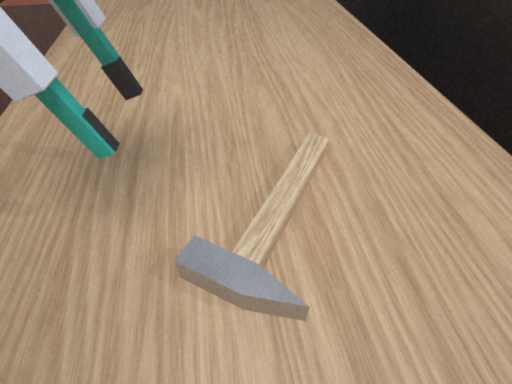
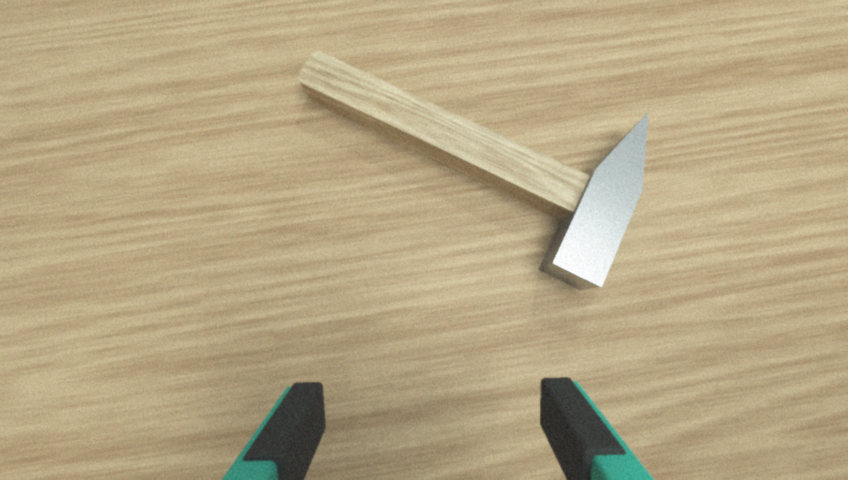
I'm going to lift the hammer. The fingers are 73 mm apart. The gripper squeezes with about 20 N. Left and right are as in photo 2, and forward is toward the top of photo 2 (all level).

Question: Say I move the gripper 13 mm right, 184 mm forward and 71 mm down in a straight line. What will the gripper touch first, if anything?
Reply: Nothing
